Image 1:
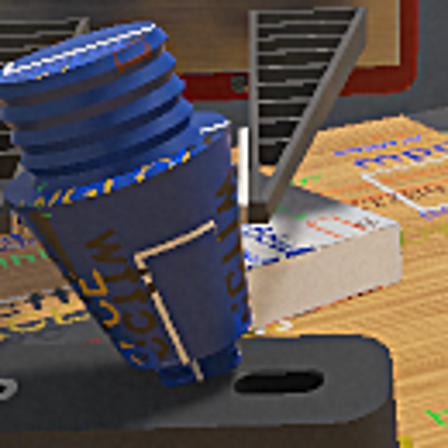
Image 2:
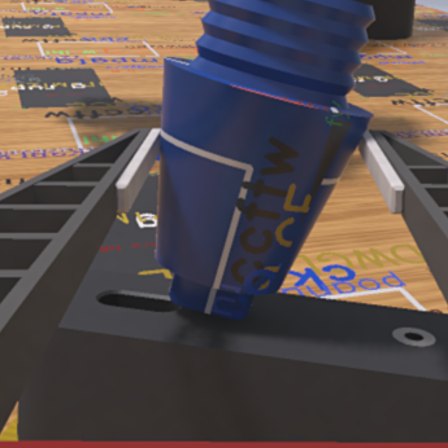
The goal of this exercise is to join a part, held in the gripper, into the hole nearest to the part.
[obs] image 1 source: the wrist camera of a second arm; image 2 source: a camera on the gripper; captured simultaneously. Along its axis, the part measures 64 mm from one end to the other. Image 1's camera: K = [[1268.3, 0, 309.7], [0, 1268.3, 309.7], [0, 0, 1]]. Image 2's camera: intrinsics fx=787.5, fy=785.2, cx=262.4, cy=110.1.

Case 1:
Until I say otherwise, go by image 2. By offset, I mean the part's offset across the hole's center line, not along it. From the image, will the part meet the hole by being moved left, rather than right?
Yes

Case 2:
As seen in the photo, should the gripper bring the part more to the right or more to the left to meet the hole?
It should bring it more to the left.

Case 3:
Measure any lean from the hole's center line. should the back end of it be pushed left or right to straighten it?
left

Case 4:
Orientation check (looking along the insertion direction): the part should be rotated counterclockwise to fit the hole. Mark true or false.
False

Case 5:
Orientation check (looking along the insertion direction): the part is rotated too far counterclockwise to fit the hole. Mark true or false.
True

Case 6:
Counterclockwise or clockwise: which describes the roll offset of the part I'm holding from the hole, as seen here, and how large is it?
Counterclockwise, 8°.

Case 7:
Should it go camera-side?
No.

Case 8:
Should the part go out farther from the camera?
Yes
